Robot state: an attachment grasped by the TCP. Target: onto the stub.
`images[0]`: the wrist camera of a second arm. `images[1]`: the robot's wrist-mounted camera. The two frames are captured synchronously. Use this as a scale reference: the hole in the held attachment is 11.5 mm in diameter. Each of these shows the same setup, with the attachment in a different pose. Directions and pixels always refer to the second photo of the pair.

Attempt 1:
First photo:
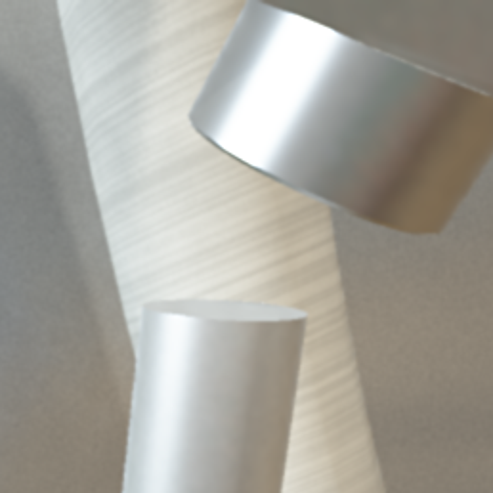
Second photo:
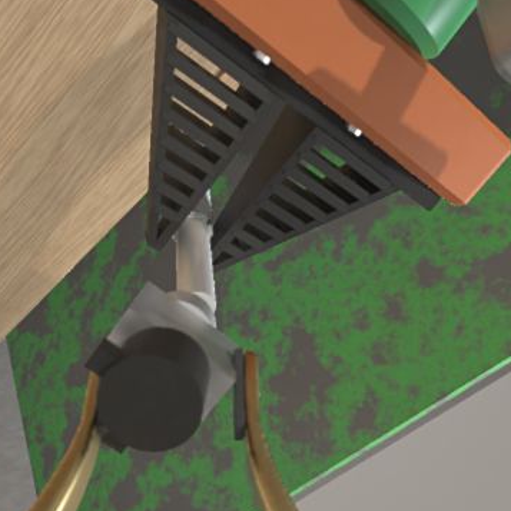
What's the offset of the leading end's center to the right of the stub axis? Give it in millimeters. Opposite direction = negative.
-4.3
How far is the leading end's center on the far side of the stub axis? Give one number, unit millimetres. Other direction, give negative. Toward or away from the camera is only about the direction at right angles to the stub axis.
-2.3
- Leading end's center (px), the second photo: (181, 323)

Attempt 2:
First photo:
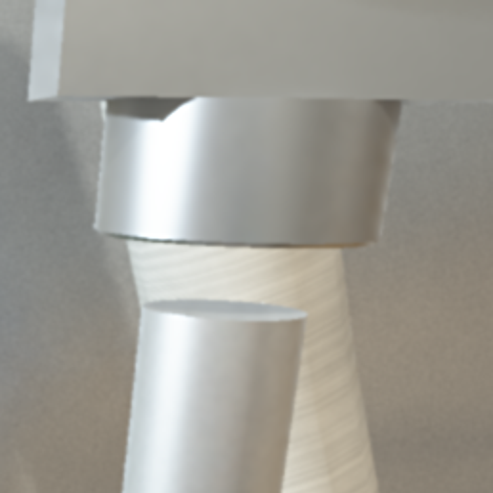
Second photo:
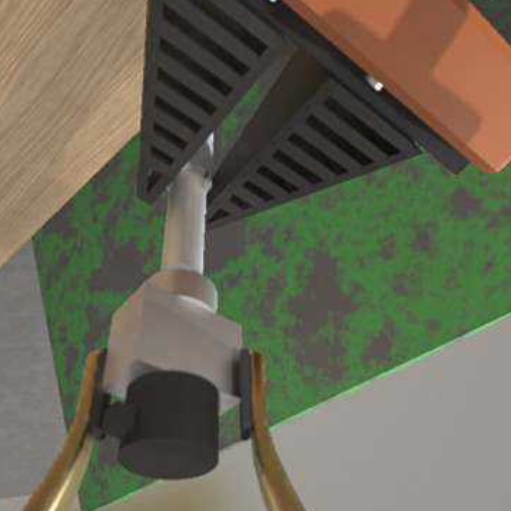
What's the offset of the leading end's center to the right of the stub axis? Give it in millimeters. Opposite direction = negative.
0.0
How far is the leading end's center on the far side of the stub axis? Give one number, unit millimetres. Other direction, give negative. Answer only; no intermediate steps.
0.0
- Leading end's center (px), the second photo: (180, 292)

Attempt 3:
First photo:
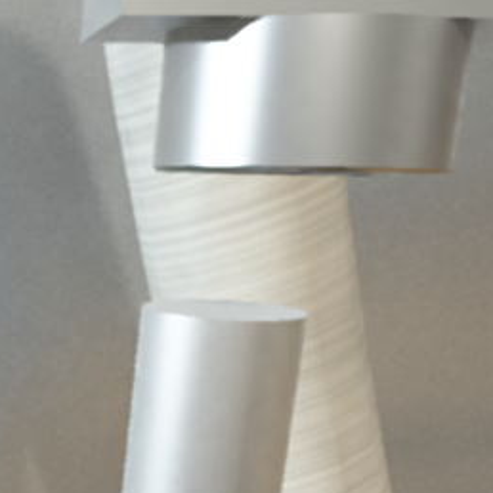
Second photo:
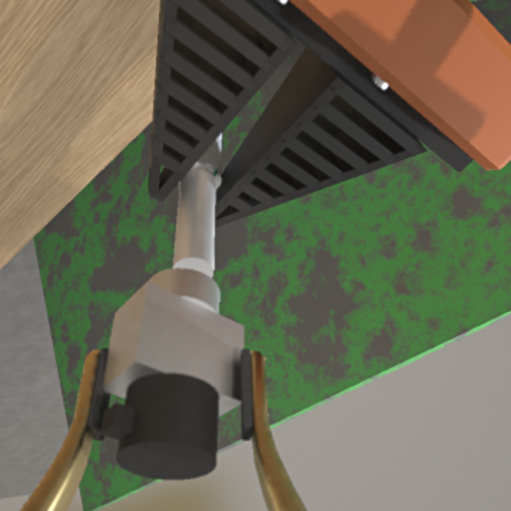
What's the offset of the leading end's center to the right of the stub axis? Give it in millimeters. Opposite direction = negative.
-2.2
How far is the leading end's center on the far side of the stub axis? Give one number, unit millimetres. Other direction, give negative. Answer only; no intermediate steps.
-2.6
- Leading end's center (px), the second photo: (183, 291)

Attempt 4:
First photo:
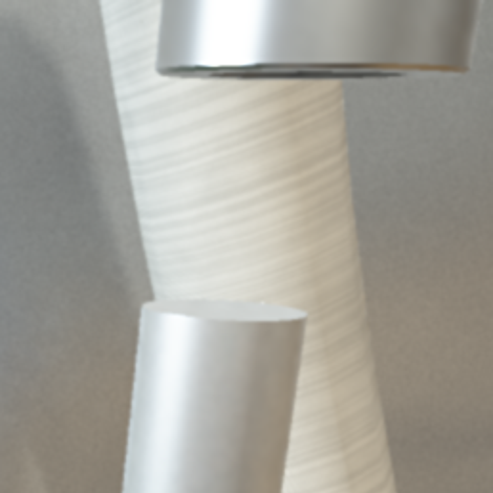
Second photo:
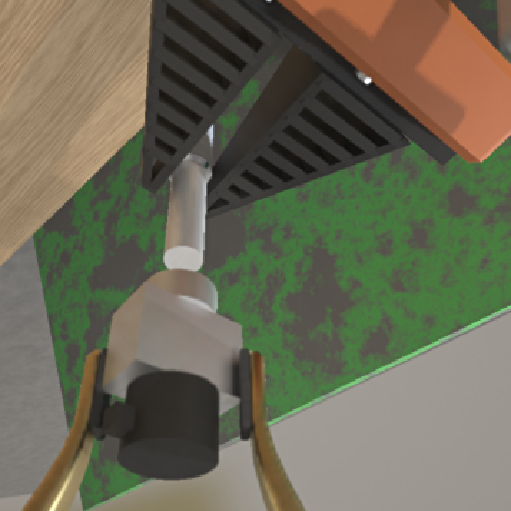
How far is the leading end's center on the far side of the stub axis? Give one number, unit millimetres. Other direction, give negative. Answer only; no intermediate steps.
-4.1
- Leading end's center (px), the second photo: (180, 292)

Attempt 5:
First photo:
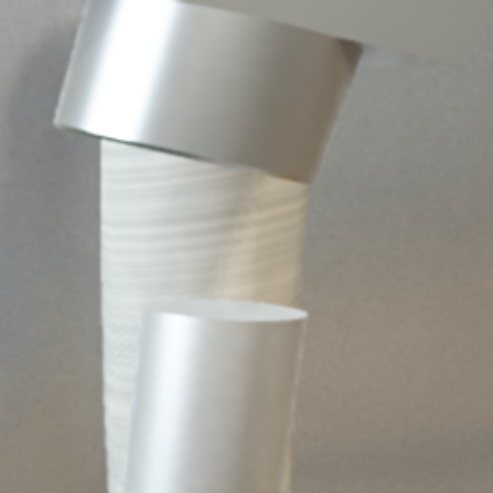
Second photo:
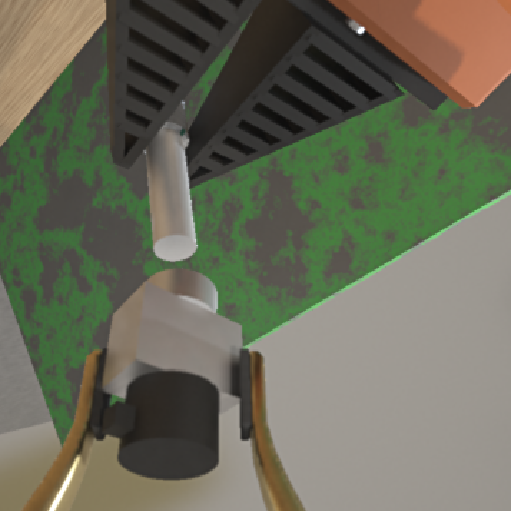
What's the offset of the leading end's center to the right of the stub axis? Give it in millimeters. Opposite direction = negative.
0.1
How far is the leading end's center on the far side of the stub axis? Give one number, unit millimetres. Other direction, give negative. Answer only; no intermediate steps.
5.0
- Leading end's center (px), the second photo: (180, 292)
